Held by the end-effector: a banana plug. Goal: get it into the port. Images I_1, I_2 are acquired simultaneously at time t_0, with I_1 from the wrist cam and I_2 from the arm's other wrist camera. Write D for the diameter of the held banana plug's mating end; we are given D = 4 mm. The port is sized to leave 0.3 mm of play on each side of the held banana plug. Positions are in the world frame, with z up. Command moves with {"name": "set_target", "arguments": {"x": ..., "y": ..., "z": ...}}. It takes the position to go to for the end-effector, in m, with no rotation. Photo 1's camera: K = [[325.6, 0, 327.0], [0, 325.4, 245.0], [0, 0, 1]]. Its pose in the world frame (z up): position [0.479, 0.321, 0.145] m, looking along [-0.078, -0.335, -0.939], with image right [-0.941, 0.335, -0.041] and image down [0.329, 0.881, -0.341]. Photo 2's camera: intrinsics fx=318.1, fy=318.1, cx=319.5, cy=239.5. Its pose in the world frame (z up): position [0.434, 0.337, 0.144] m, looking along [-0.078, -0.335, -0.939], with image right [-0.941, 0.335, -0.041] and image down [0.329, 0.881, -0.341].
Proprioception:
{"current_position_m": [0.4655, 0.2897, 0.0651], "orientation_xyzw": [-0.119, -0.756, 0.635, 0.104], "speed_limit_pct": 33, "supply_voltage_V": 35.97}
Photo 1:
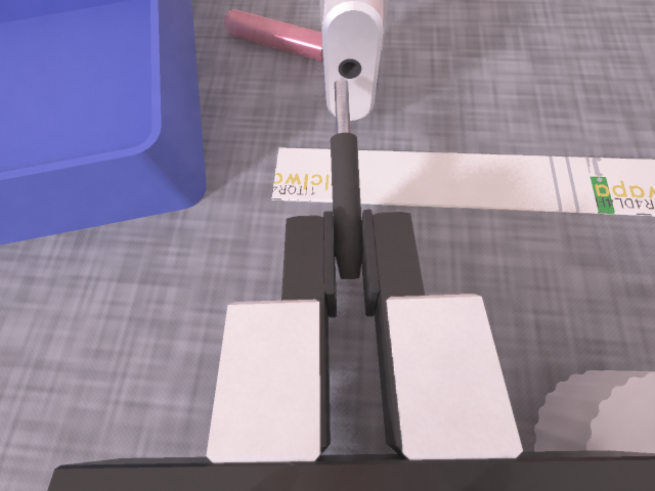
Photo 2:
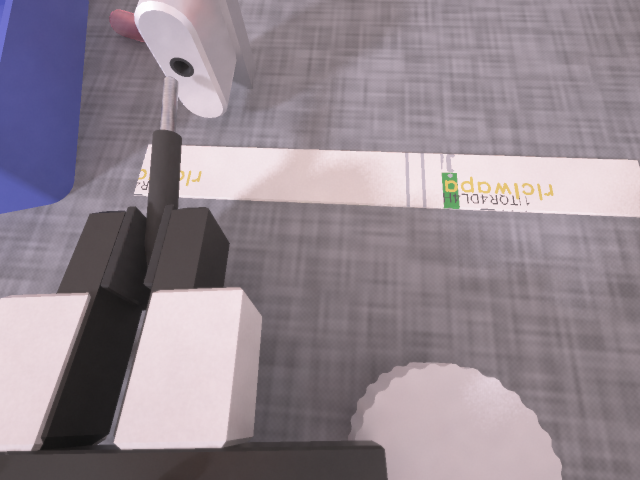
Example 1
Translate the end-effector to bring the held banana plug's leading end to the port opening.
{"name": "set_target", "arguments": {"x": 0.4616, "y": 0.2864, "z": 0.0653}}
